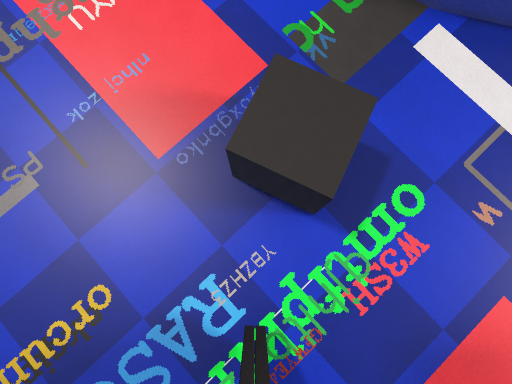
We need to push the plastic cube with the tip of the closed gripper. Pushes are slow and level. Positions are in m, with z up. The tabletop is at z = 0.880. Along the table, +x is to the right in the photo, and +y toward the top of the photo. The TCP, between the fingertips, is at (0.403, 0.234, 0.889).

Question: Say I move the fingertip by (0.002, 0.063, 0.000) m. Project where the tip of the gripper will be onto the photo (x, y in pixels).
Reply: (261, 148)

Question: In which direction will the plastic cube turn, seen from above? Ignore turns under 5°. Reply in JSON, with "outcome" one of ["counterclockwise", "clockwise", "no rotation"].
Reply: {"outcome": "clockwise"}
